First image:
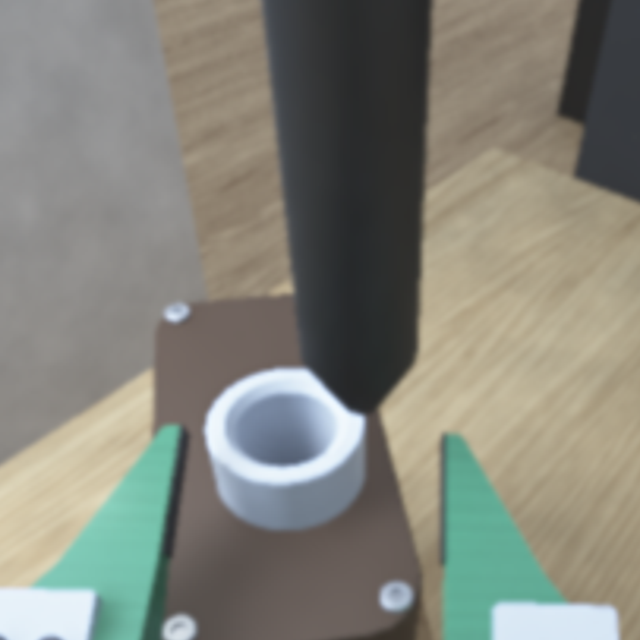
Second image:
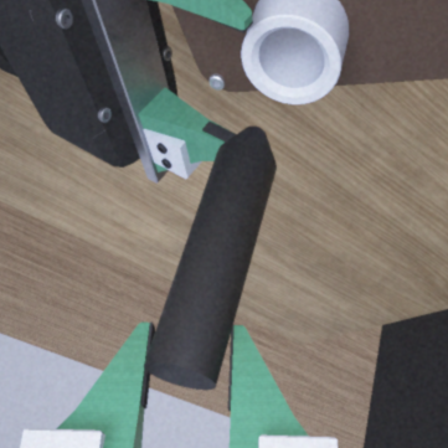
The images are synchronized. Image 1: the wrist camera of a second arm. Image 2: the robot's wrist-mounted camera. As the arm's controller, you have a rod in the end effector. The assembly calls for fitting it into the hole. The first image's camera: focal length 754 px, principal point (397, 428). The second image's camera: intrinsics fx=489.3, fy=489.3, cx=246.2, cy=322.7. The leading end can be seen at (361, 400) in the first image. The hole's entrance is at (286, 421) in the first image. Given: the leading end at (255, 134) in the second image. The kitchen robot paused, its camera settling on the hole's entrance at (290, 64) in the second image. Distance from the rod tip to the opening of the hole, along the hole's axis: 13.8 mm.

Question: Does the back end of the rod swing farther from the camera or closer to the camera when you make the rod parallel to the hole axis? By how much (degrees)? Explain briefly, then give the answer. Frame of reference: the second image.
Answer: If it were straight, the rod would be seen about 48° from end-on
It's seen about 47° from end-on
Its back end leans 48 - 47 = 1° closer to the camera, so its leading end points farther from the camera
=> Farther, 1°
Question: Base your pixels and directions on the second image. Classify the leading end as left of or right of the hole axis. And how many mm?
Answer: Left, 3.9 mm
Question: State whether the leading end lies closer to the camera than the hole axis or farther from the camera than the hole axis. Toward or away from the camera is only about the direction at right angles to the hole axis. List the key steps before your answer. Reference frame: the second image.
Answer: The second image: leading end at (255, 134), hole at (290, 64)
The first image: leading end at (361, 400), hole at (286, 421)
Let g be the gap along the axis, d the offset away from the second image's camera, and s the offset to the right in the second image
s ≈ -3.9 mm
In the second image it looks 20.7 mm out along the axis: 0.65 g + 0.76 d + 0.01 s = 20.7
In the first image it looks 2.2 mm out along the axis: 0.69 g - 0.31 d + 0.65 s = 2.2
Solving: g = 13.8 mm, d = 15.5 mm
=> Farther
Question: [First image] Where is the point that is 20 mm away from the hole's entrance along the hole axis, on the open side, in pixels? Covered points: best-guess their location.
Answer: (277, 336)
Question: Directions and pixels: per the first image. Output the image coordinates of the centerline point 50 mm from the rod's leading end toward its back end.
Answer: (350, 87)
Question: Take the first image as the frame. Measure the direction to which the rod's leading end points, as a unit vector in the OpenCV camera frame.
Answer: [-0.01, 0.68, 0.73]
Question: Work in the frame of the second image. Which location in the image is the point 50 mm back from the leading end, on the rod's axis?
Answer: (210, 277)
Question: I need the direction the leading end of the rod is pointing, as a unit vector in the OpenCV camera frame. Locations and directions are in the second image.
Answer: [0.24, -0.89, 0.38]
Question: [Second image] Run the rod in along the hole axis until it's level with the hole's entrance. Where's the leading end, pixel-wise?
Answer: (265, 101)
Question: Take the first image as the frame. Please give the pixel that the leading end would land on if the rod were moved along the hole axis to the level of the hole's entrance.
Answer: (361, 455)
